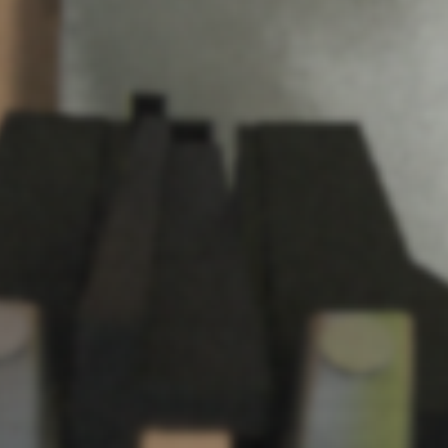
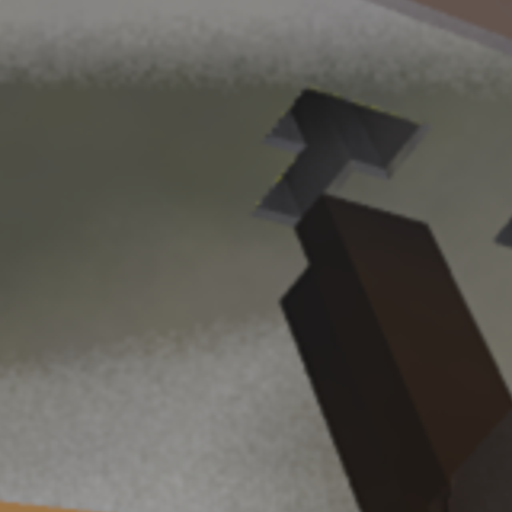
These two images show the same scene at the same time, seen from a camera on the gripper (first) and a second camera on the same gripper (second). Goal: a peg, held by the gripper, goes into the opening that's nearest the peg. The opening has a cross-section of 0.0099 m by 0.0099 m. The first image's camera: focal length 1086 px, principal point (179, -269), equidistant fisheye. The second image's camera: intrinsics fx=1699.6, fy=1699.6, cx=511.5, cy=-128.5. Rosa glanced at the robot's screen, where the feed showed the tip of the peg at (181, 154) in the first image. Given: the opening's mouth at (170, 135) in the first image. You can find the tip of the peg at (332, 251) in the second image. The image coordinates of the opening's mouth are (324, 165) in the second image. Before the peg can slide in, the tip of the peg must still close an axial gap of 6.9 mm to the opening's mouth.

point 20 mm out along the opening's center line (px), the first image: (167, 164)
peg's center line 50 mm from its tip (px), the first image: (177, 275)
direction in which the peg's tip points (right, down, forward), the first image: [0.01, 0.23, 0.97]
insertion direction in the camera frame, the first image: [0.01, 0.23, 0.97]
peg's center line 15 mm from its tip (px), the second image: (416, 447)
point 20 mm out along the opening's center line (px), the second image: (433, 408)
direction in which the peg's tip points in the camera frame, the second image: [-0.39, -0.56, 0.73]
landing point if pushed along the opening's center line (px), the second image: (300, 175)
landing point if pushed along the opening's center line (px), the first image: (181, 145)

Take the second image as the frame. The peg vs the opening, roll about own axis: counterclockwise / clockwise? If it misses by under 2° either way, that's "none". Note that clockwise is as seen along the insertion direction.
none

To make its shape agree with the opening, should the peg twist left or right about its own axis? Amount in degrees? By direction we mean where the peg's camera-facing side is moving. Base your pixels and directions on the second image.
left, 1°

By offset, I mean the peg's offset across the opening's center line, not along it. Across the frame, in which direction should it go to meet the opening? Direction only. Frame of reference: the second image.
right

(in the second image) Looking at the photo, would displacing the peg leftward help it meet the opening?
No
